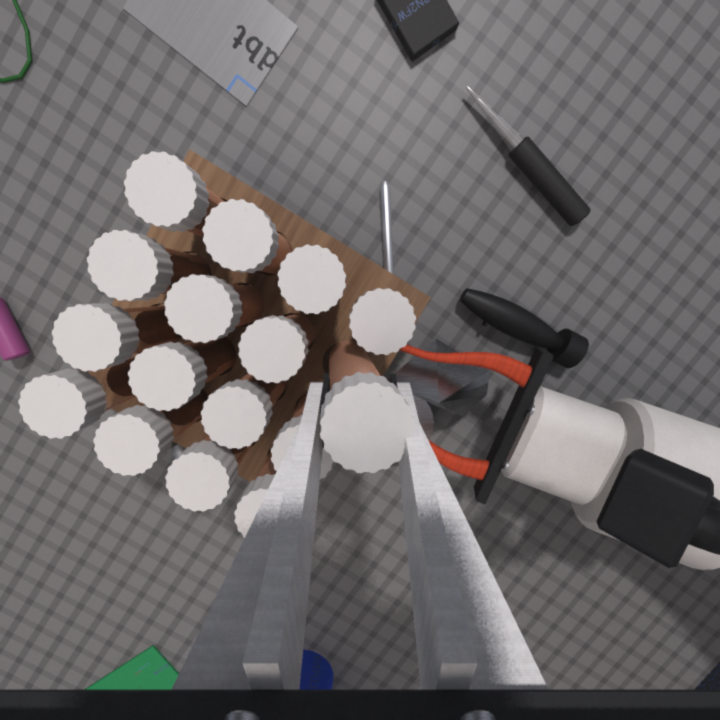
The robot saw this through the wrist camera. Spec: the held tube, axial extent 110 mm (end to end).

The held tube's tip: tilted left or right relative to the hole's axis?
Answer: left

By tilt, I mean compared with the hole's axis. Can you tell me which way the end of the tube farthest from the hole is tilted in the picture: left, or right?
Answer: Right

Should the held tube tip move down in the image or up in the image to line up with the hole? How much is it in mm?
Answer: 2.5 mm down
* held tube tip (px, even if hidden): (348, 358)
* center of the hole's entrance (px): (343, 363)
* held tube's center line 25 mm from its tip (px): (350, 367)
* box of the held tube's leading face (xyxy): [331, 342, 364, 375]
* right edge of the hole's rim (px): (364, 363)
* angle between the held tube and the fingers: 22 deg
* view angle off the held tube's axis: 10 deg
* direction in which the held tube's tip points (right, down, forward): [-0.08, -0.17, 0.98]
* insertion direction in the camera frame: [-0.03, -0.16, 0.99]

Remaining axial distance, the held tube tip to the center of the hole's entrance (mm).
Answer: Unclear when looking along the axis: roughly 0 to 16 mm. A side view would settle it.
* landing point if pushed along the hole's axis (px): (348, 358)
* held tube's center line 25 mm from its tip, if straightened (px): (348, 367)
